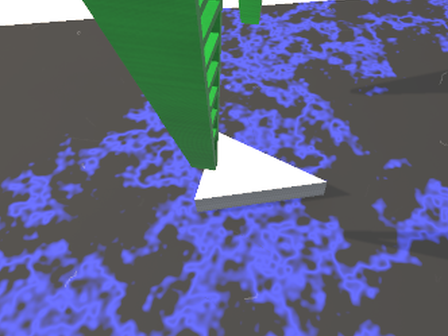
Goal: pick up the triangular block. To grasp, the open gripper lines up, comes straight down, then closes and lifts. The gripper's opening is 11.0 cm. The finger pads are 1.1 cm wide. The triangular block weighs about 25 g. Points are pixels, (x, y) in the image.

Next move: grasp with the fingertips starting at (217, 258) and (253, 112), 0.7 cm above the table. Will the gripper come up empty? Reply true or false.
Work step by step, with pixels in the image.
Way in: clear.
The fingers overlap it by 0.7 cm from their tips.
Width at the pads: 4.2 cm
Once gripped, the pads press on it about 20° from head-on.
Weight: about 25 g
Center of mass: (245, 176), 0.5 cm horizontally from the middle of where it's gripped
The pads can hold that.
Answer: false
